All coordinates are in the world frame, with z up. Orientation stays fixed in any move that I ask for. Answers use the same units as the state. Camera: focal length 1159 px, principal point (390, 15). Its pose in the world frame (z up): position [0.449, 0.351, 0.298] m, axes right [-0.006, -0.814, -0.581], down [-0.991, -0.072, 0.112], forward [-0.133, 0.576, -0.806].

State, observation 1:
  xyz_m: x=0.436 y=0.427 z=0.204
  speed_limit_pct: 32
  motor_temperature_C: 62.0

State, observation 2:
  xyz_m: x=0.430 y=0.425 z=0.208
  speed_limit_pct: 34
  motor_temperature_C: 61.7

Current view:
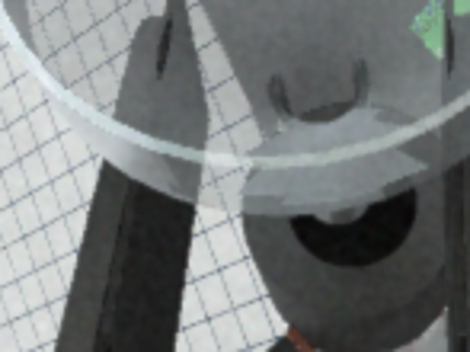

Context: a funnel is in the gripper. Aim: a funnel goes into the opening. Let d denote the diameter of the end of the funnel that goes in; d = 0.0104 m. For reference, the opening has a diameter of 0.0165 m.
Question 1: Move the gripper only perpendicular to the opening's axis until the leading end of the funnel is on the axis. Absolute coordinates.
x=0.429 y=0.423 z=0.208
